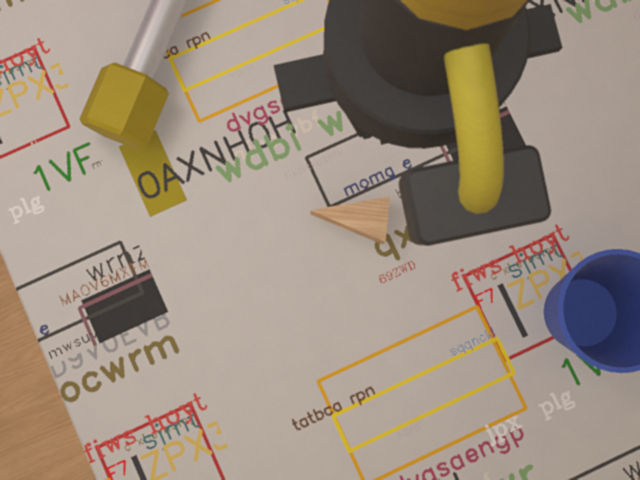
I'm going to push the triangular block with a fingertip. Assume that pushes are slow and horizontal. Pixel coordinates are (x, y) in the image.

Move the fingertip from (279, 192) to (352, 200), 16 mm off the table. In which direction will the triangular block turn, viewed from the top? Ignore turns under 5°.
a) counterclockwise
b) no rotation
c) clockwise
b
